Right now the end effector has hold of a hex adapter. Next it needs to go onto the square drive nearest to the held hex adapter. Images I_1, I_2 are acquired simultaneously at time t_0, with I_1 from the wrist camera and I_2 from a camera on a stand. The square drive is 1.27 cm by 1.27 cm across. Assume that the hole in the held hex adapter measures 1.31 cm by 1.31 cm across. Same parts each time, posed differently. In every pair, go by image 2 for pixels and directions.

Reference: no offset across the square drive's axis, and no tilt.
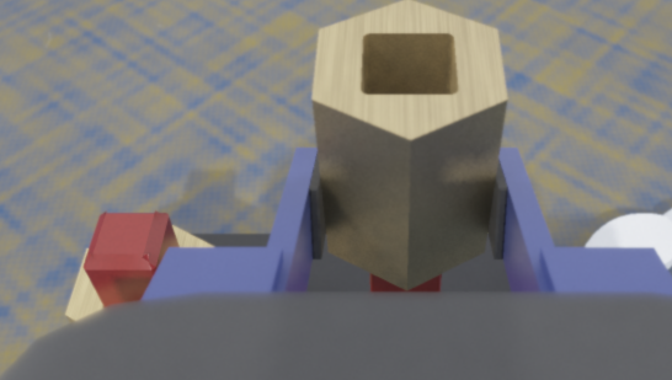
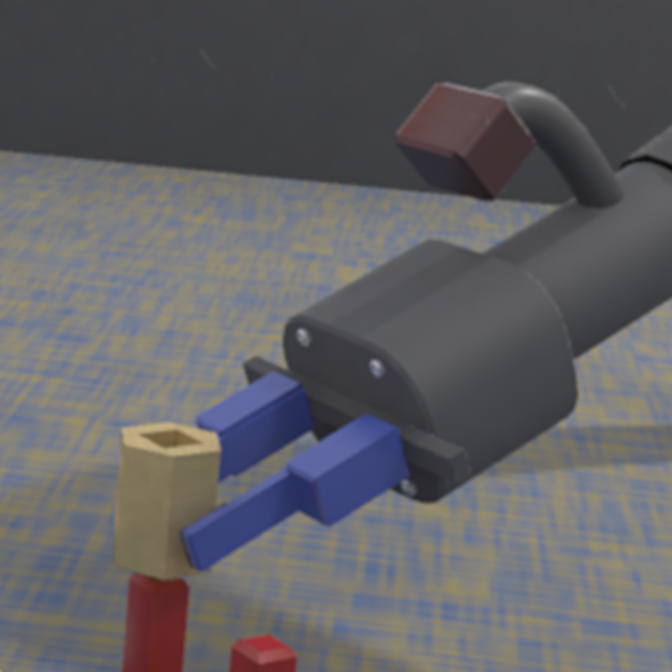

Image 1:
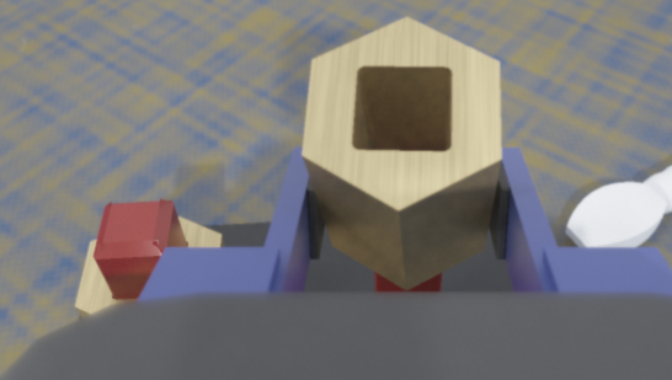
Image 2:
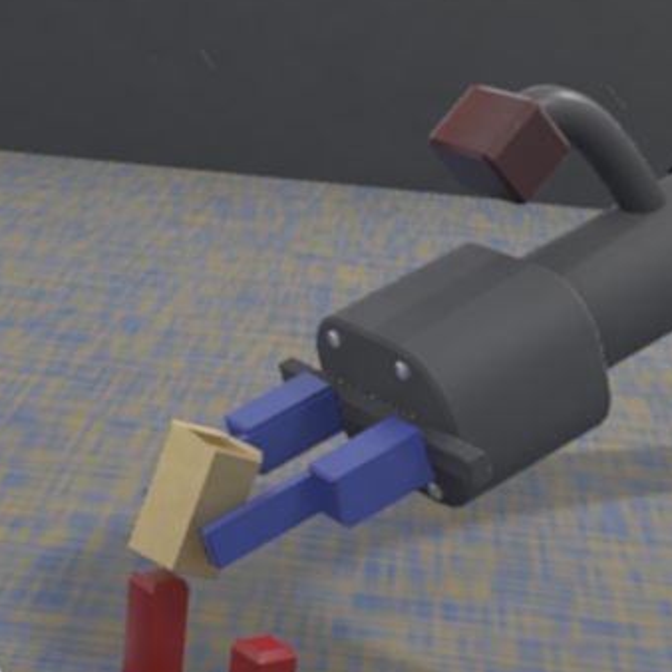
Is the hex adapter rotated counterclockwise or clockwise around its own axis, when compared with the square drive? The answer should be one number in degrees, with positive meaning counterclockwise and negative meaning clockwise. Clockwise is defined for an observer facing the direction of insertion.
-7

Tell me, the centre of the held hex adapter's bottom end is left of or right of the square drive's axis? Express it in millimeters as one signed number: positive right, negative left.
3.4

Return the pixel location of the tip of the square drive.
(159, 575)

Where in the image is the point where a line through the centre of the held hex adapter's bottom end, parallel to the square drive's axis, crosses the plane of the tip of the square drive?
(172, 573)

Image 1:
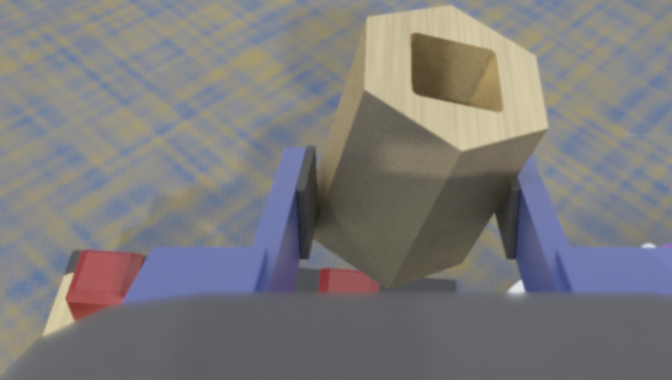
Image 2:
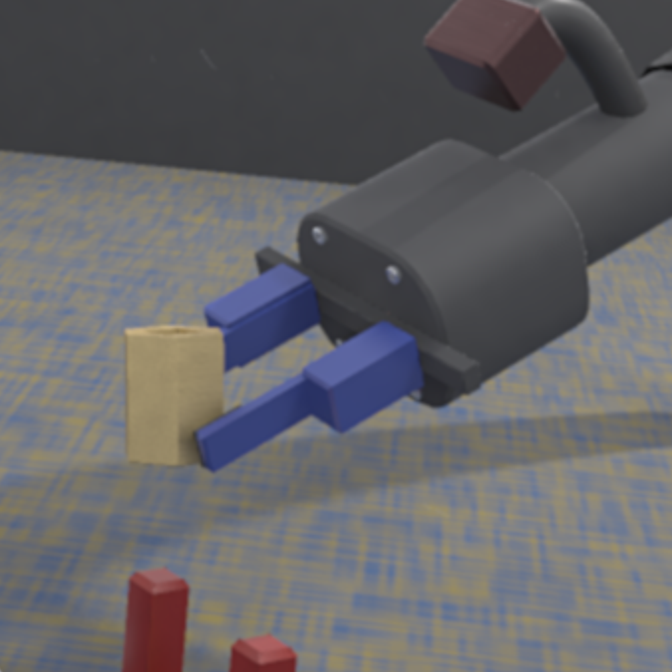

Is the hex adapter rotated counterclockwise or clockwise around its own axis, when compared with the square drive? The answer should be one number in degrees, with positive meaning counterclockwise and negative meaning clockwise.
1

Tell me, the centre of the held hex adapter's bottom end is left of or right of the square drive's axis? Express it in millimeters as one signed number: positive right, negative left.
1.3

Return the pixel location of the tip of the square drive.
(159, 575)

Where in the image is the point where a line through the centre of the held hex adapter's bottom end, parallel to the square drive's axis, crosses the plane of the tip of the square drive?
(165, 567)
